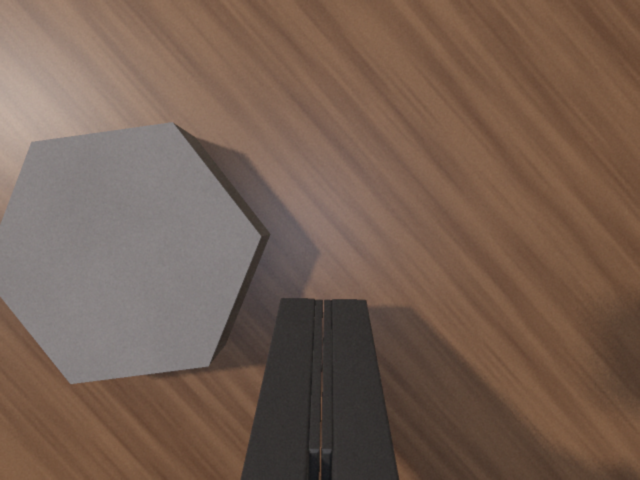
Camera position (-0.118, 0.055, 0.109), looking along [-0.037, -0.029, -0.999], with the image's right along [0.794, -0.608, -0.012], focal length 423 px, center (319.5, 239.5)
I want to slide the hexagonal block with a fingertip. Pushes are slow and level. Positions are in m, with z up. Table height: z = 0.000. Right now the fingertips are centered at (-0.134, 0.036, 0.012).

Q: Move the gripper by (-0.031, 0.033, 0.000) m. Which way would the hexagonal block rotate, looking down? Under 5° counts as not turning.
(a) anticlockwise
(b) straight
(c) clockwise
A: c

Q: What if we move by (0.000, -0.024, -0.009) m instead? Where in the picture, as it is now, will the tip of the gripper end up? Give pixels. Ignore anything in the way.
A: (381, 396)
